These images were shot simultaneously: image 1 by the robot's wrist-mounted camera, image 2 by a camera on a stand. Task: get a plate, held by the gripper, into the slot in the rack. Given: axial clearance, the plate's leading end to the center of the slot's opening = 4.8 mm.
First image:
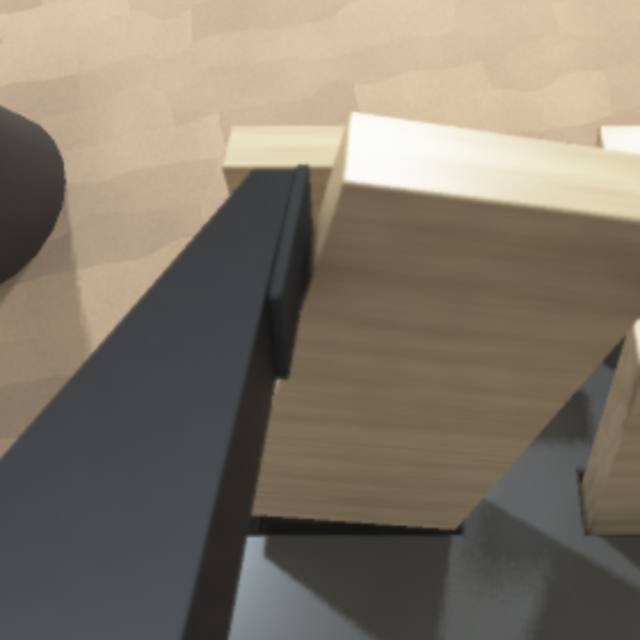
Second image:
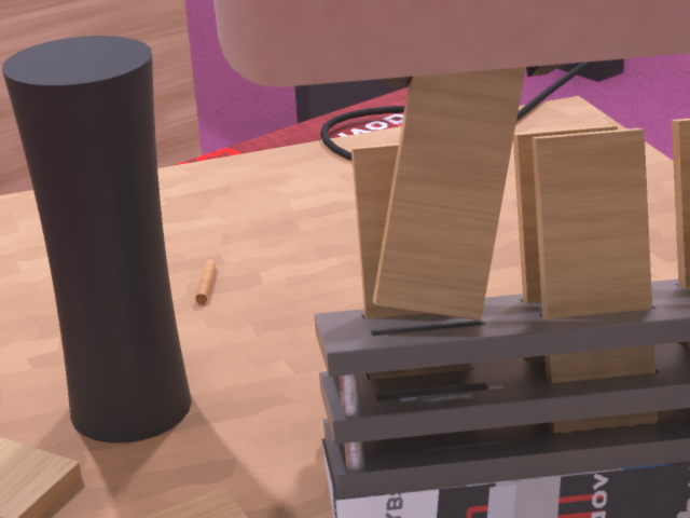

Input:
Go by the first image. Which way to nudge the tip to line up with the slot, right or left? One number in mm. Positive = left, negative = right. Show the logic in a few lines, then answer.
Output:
Tip at (349, 494), slot at (352, 501)
Gap along the axis ≈ 4.8 mm
Pushed straight in, it lands at (352, 506)
Its miss has a component of 1.0 px left
Scale that way ≈ 7.23 px/mm
Offset = 1.0 / 7.23 = 0.1 mm
Final answer: -0.1
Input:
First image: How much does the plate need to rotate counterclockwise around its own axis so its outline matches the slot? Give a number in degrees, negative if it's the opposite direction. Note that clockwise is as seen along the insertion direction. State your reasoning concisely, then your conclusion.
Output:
Across its tip, its midline runs from (241, 486) to (454, 503)
Matched to the slot, that would run from (241, 486) to (454, 503)
So it's rolled about 0°
Final answer: 0
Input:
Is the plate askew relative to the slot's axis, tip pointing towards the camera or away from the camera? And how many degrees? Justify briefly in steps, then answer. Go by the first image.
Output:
Tip at (349, 494)
50 mm back along its center line: (433, 347)
If it were straight, that would be at (319, 336)
The difference has a component of 39.0 px towards the camera
At about 9.87 px/mm, that's 39.0 / 9.87 = 4.0 mm
Its rear end leans asin(4.0 / 50) = 5° that way, so its tip points away from the camera
Final answer: away, 5°
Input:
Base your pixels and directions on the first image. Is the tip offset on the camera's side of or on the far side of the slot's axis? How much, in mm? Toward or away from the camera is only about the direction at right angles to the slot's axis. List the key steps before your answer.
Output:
The first image: tip at (349, 494), slot at (352, 501)
The second image: tip at (426, 311), slot at (427, 327)
Let g be the gap along the axis, d the offset away from the first image's camera, and s the offset to the right in the first image
s ≈ -0.1 mm
In the first image it looks 0.8 mm out along the axis: 0.27 g + 0.96 d = 0.8
In the second image it looks 4.6 mm out along the axis: 0.98 g + 0.19 d + 0.09 s = 4.6
Solving: g = 4.8 mm, d = -0.5 mm
Final answer: camera's side, 0.5 mm
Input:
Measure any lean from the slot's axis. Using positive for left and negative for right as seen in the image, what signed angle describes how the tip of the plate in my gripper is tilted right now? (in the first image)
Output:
13°
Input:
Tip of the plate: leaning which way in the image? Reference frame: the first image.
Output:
Left
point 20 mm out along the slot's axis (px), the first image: (342, 451)
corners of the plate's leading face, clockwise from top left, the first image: (245, 459), (454, 477), (454, 530), (237, 514)
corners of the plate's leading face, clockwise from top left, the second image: (372, 301), (476, 316), (481, 320), (375, 305)
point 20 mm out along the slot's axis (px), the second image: (422, 257)
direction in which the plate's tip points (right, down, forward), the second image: [-0.16, 0.98, 0.13]
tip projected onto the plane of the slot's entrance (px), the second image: (427, 327)
